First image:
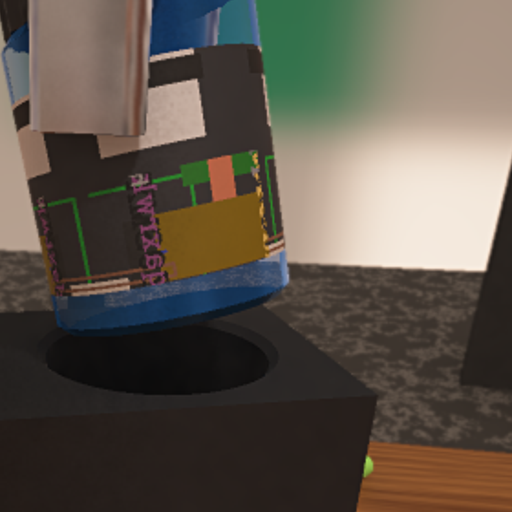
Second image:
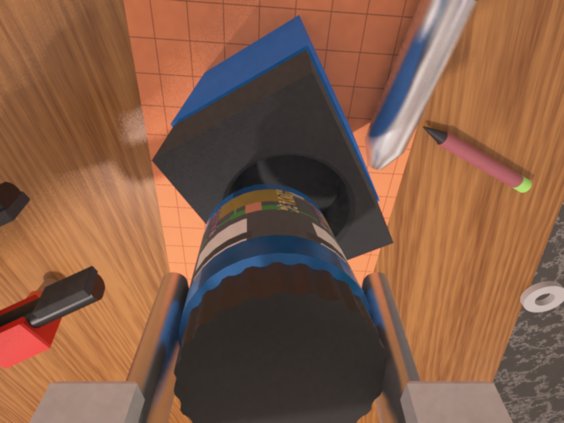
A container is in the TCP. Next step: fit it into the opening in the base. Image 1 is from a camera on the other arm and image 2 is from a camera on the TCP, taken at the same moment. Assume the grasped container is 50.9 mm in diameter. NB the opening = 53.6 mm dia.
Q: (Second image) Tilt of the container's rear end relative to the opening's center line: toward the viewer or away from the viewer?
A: toward
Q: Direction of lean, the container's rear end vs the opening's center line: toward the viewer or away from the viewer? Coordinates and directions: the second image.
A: toward
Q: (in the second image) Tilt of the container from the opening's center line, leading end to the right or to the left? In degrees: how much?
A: 5° left
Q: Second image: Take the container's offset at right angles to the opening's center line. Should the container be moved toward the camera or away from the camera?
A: toward the camera
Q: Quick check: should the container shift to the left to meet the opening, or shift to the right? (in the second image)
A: It should shift to the right.
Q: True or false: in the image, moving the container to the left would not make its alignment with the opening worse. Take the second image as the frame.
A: False
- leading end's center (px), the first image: [171, 309]
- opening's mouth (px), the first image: [156, 347]
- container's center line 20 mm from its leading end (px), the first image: [156, 217]
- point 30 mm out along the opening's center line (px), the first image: [162, 220]
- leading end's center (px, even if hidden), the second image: [266, 241]
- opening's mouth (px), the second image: [288, 212]
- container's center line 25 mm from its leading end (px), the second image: [270, 273]
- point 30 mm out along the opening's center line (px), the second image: [289, 261]
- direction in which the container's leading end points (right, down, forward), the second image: [-0.09, -0.37, 0.92]
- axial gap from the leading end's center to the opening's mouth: 13 mm
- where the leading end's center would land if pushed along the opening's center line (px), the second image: [267, 222]
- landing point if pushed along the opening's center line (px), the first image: [168, 363]
